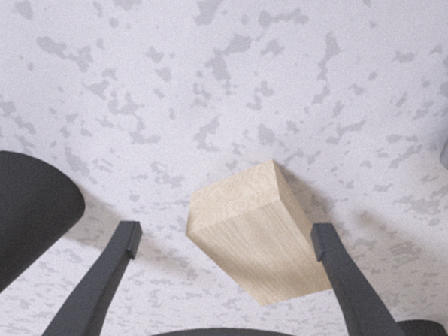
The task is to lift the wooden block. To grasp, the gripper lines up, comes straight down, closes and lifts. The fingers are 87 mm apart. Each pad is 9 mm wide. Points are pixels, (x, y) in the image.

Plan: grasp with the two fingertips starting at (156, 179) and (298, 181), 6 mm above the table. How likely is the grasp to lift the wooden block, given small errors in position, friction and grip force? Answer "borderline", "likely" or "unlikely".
unlikely
